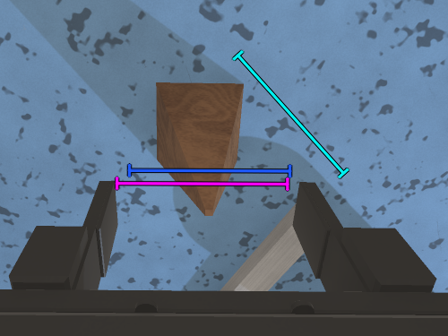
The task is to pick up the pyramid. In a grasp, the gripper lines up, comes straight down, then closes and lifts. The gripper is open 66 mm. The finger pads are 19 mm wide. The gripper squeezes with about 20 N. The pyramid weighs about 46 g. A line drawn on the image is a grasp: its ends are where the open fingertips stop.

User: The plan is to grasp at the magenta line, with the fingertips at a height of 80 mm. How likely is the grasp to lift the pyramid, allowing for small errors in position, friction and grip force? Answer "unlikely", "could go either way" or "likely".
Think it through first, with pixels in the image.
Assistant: Open fingertips: (117, 183) and (287, 184)
Way in: clear.
The fingers overlap it by 8 mm from their tips.
Width at the pads: 6 mm
Once gripped, the pads press on it about 15° from head-on.
Weight: about 46 g
Center of mass: (200, 140), 1 mm horizontally from the middle of where it's gripped
The pads can hold that.
Answer: likely
